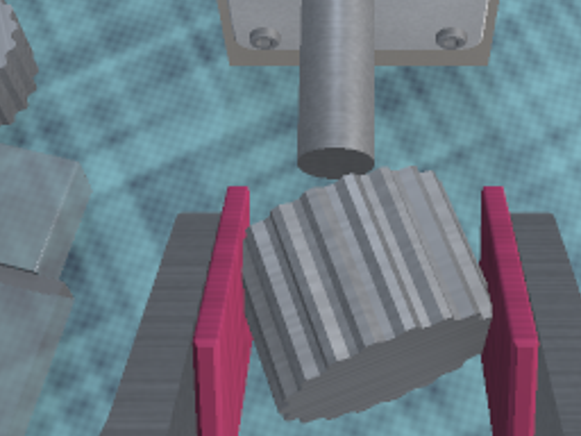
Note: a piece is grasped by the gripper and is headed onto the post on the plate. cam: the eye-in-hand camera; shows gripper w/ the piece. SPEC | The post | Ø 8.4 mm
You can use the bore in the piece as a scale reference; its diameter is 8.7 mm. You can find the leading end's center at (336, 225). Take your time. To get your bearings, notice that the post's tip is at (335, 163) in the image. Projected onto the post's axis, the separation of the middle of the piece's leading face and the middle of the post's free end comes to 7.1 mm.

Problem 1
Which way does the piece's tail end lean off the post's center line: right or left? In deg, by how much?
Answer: 21° right

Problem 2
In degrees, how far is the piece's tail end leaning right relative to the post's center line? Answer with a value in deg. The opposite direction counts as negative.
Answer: 21

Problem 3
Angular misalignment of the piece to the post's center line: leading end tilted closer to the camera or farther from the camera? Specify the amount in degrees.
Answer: 1° farther

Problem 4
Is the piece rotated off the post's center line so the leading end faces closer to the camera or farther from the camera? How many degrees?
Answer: 1° farther

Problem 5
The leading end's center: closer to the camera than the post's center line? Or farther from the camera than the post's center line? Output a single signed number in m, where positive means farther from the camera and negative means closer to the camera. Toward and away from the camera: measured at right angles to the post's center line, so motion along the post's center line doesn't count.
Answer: 0.000

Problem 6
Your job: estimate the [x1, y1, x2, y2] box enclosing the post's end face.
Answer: [296, 147, 374, 179]

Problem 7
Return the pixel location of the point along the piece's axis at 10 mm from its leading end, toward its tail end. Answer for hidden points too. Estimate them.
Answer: (370, 312)

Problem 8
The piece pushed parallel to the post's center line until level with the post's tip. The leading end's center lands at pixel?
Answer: (336, 163)

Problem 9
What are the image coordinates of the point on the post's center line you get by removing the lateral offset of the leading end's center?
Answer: (335, 225)
